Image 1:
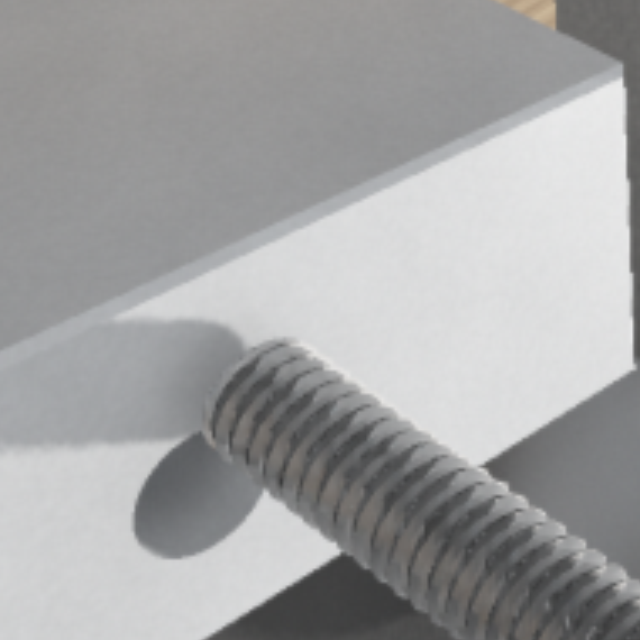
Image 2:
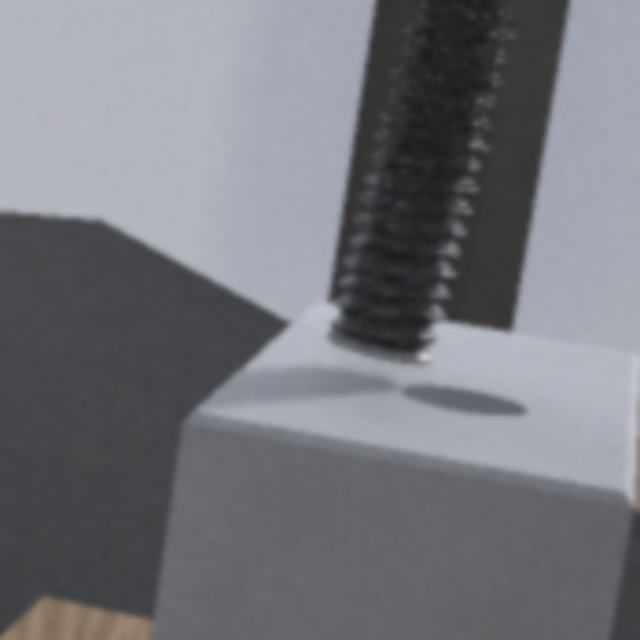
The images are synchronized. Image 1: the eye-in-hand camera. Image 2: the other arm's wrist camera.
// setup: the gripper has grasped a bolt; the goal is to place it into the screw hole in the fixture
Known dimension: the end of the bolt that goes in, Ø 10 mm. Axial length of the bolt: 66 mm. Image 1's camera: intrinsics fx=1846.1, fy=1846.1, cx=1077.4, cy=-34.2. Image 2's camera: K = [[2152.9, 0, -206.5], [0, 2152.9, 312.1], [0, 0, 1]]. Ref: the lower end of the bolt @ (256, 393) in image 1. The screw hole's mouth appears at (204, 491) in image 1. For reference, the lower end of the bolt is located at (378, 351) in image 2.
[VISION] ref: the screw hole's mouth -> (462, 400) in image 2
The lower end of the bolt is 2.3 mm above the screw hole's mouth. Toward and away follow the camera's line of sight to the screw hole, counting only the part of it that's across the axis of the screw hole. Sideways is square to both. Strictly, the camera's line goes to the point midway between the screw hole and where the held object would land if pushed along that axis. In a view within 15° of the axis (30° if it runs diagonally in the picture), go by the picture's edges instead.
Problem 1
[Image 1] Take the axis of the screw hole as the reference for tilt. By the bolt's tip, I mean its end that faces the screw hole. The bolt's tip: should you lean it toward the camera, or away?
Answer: away

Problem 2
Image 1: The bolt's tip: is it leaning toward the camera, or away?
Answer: toward

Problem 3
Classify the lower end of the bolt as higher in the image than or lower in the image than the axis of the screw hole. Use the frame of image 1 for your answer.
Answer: higher

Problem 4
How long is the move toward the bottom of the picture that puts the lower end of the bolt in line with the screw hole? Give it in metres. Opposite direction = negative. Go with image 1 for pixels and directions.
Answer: 0.008

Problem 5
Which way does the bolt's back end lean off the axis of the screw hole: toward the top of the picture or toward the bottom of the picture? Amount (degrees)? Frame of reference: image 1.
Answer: 0°
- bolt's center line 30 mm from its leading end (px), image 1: (531, 597)
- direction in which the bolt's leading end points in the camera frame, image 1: [-0.82, -0.37, 0.43]
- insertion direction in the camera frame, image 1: [-0.81, -0.31, 0.50]
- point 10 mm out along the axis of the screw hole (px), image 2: (481, 289)
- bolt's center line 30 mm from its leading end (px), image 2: (459, 26)
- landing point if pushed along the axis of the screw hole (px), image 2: (374, 376)
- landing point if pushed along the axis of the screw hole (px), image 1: (239, 380)
